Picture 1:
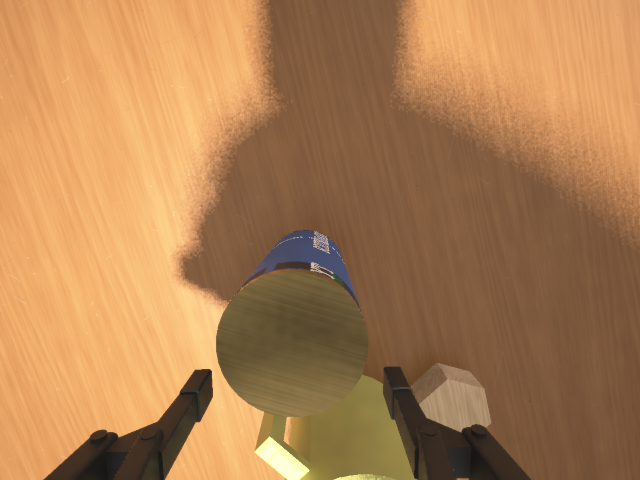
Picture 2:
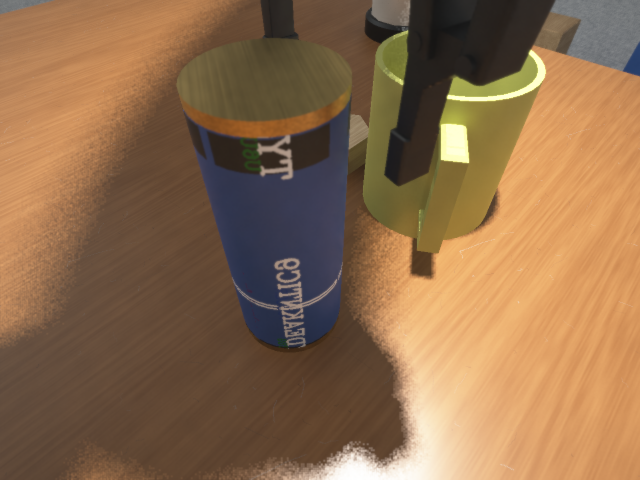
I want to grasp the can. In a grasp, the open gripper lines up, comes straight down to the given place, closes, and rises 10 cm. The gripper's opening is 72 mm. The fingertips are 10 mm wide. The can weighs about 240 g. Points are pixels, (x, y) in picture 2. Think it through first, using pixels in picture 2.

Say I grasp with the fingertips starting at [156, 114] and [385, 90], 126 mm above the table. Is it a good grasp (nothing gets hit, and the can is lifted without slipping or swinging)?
Way in: clear.
The fingers overlap it by 8 mm from their tips.
Width at the pads: 52 mm
Once gripped, the pads press on it head-on.
Weight: about 240 g
Center of mass: [282, 225], 4 mm horizontally from the middle of where it's gripped
The pads can hold that.
Answer: Yes
